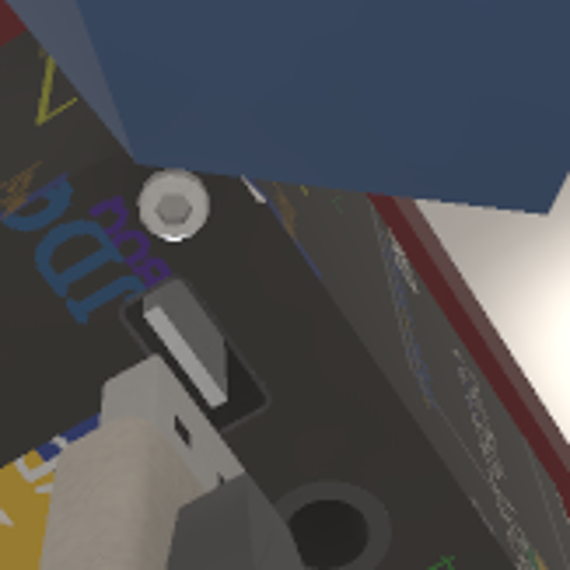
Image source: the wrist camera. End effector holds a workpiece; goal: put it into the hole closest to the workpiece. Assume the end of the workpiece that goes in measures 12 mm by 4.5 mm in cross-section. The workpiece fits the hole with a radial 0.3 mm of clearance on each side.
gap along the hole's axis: 11.6 mm
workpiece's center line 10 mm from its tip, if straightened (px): (179, 510)
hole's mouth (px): (196, 357)
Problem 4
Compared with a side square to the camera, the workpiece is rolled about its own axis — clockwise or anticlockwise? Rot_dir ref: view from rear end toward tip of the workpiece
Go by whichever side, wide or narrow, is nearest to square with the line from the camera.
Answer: anticlockwise
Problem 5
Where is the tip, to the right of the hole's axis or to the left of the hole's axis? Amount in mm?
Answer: left, 1.4 mm
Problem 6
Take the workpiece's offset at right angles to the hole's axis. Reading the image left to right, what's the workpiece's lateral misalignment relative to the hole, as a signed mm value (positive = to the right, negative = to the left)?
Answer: -1.4 mm
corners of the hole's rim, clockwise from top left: (120, 310), (178, 276), (269, 402), (212, 433)
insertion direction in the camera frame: [0.01, -0.49, 0.87]
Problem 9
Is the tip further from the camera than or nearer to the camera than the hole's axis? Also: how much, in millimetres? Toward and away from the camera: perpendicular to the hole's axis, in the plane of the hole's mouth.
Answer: nearer, 0.5 mm
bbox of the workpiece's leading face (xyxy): [102, 351, 252, 506]
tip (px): (178, 430)
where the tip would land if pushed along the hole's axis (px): (177, 351)
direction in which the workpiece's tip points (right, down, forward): [0.05, -0.51, 0.86]
